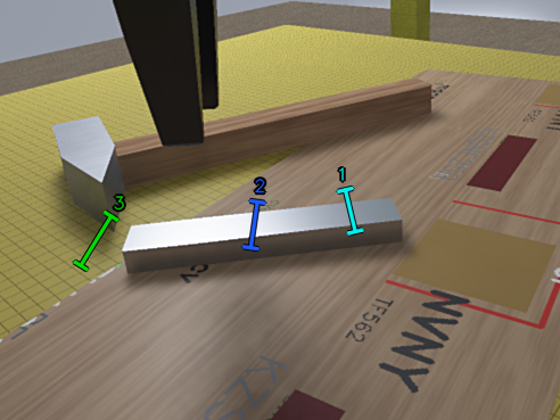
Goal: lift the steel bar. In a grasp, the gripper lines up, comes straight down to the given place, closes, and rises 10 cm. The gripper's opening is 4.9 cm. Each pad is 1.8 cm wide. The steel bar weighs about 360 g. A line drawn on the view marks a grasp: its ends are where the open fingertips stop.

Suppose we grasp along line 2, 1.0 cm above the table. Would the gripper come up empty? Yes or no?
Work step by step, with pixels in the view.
Open fingertips: [257, 201] and [250, 247]
Way in: clear.
The fingers overlap it by 0.4 cm from their tips.
Width at the pads: 2.4 cm
Once gripped, the pads press on it head-on.
Weight: about 360 g
Center of mass: [266, 233], 0.6 cm horizontally from the middle of where it's gripped
The pads can hold that.
Answer: No
